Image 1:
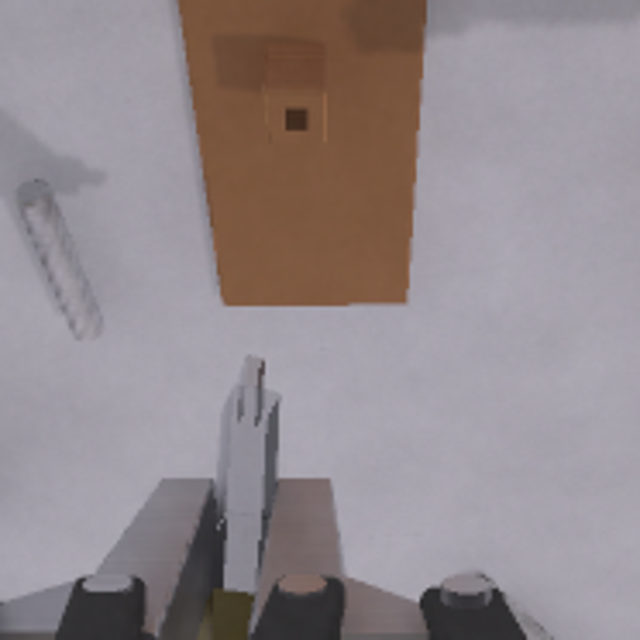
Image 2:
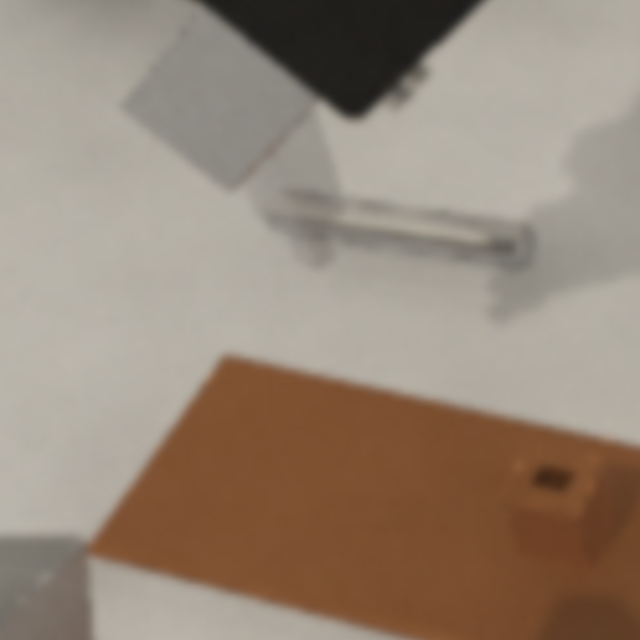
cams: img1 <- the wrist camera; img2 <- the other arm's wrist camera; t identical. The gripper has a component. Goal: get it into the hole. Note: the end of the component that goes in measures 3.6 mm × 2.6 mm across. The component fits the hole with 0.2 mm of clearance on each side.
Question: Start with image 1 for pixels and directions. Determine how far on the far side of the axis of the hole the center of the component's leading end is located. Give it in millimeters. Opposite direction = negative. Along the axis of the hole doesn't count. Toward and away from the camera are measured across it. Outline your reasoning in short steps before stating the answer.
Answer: Image 1: leading end at (252, 362), hole at (295, 119)
Image 2: leading end at (315, 259), hole at (553, 478)
Let g be the gap along the axis, d the offset away from image 1's camera, and s the offset to the right in image 1
s ≈ -4.3 mm
In image 1 it looks 33.4 mm out along the axis: 0.69 g + 0.73 d + 0.01 s = 33.4
In image 2 it looks -19.0 mm across the axis (right is positive): -0.78 d - 0.62 s = -19.0
Solving: g = 19.1 mm, d = 27.8 mm
=> +27.8
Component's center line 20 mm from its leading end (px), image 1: (245, 488)
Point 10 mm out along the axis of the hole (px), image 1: (293, 176)
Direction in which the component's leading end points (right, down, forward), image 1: [0.01, -0.83, 0.56]
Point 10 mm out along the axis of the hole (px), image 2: (538, 415)
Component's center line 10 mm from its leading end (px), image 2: (293, 189)
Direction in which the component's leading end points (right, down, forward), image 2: [0.10, 0.68, 0.72]
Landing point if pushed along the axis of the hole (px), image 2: (355, 384)
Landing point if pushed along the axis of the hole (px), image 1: (258, 256)
